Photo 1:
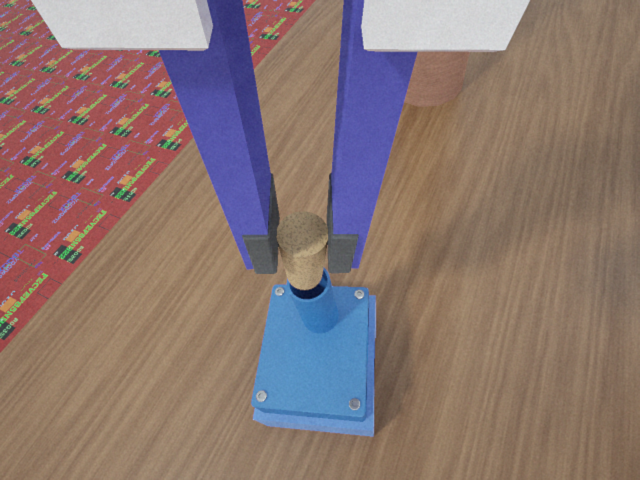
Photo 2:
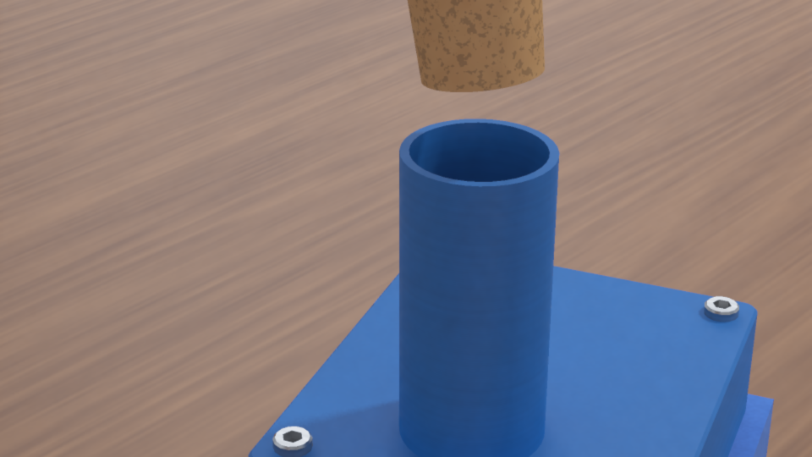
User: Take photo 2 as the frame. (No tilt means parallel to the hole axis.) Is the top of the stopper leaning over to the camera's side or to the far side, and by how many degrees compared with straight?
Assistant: To the far side, 7 degrees.
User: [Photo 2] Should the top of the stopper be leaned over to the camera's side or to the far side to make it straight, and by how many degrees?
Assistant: To the camera's side, 7 degrees.
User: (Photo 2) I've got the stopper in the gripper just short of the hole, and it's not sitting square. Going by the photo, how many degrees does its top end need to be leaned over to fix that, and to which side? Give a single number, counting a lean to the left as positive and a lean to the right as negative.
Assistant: -7°
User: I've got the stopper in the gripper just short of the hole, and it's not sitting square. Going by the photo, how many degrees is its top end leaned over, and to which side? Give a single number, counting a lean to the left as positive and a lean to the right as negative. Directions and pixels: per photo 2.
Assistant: 7°
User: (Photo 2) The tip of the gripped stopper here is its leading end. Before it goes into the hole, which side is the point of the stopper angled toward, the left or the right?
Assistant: It's angled toward the right.
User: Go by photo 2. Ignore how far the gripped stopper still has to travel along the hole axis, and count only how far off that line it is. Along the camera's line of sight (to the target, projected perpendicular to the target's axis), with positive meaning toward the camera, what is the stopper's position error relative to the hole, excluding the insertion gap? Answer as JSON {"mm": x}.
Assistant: {"mm": -0.9}
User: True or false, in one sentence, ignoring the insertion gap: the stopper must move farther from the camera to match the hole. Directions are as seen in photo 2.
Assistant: False, it must not move farther from the camera.
